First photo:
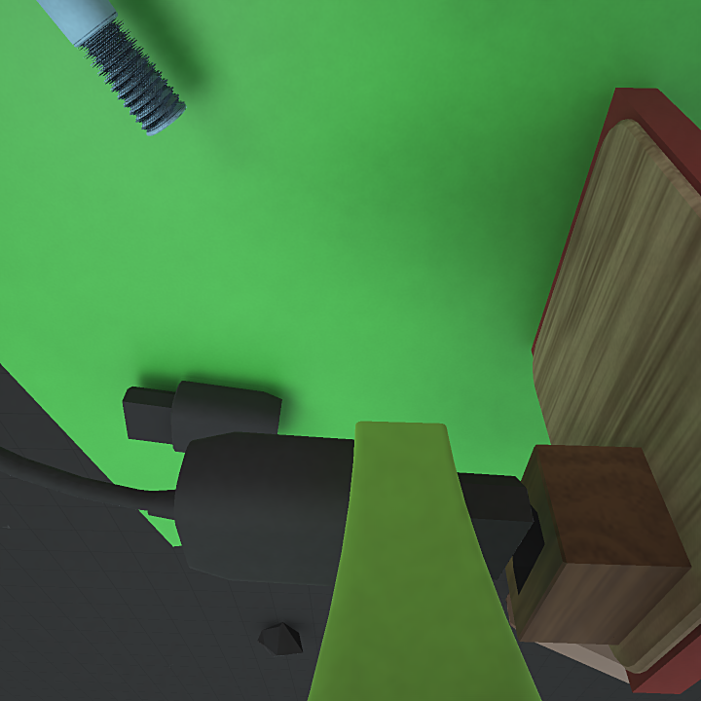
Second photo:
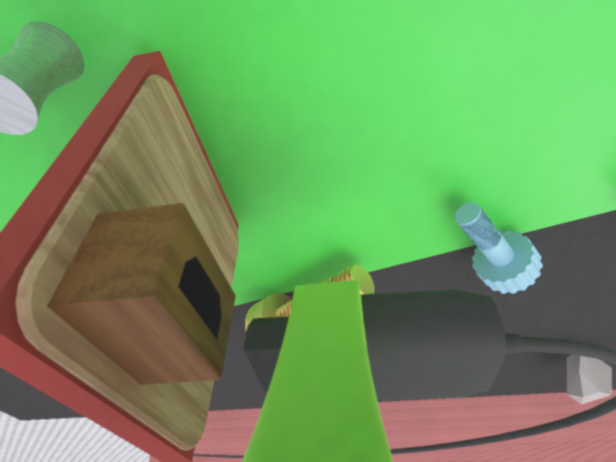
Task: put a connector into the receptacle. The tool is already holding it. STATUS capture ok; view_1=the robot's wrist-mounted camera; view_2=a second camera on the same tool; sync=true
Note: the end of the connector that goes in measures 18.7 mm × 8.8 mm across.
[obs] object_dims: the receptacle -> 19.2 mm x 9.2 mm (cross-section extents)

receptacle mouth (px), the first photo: [525, 546]
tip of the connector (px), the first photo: [510, 525]
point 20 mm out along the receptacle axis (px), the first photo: [411, 542]
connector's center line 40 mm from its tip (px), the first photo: [242, 508]
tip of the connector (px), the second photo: [256, 352]
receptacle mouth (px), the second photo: [204, 295]
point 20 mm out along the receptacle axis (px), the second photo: [304, 286]
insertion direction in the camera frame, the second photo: [-0.98, 0.11, 0.15]
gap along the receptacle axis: 0.0067 m
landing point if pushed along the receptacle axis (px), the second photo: [226, 354]
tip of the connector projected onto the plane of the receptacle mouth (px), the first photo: [555, 526]

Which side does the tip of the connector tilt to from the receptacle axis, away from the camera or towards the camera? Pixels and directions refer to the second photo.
towards

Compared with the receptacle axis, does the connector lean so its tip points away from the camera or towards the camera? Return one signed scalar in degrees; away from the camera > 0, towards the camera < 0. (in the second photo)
-3

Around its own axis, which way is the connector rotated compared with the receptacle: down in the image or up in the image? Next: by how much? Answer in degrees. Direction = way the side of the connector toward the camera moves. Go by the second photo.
up, 2 degrees

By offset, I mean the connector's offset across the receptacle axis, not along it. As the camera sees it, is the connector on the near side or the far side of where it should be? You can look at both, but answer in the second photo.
the far side
